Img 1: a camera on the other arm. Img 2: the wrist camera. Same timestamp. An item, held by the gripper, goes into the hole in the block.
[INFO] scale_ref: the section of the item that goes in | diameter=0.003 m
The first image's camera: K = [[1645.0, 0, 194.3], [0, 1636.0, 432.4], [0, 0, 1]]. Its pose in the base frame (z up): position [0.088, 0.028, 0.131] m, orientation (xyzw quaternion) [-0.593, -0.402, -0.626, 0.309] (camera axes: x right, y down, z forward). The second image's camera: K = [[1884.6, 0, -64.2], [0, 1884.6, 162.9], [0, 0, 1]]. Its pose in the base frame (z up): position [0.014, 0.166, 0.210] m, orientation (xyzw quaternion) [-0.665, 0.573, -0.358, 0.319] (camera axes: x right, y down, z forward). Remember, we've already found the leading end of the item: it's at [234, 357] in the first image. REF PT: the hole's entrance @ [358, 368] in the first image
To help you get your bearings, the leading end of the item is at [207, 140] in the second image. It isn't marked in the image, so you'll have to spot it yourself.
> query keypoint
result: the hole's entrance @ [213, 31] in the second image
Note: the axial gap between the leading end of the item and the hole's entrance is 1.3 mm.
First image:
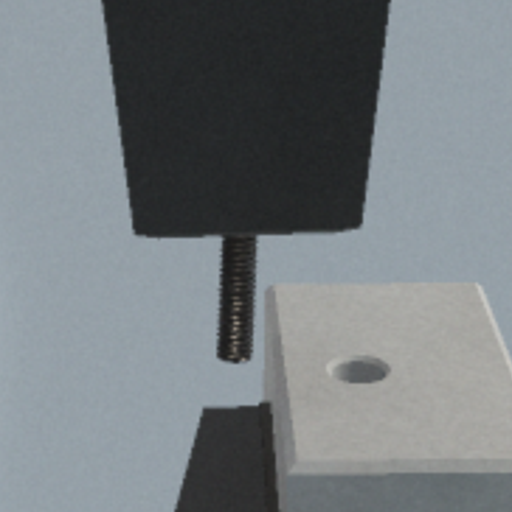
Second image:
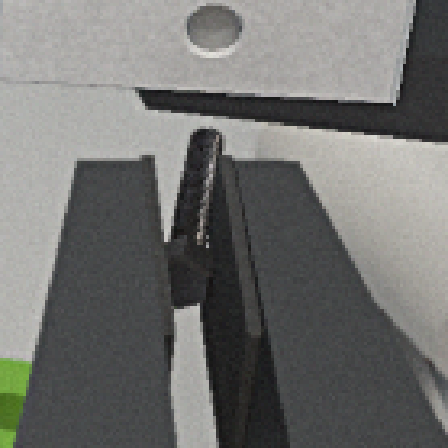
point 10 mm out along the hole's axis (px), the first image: [364, 254]
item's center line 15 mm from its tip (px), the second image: [185, 252]
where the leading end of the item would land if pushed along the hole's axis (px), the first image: [234, 371]

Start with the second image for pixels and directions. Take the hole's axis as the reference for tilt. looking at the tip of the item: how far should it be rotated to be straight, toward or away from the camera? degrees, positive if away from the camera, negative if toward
-3°

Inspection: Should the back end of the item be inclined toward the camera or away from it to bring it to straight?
The back end should be inclined 3° away from the camera.
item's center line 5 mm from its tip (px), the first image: [236, 298]

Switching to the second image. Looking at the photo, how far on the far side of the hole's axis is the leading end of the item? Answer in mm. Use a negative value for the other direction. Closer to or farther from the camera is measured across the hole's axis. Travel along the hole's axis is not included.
10.0

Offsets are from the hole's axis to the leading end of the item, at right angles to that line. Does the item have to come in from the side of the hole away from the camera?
Yes

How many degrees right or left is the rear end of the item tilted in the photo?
7° left.

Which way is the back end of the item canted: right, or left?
It's canted left.
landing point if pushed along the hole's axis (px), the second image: [206, 131]
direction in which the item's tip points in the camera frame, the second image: [0.22, -0.58, 0.78]
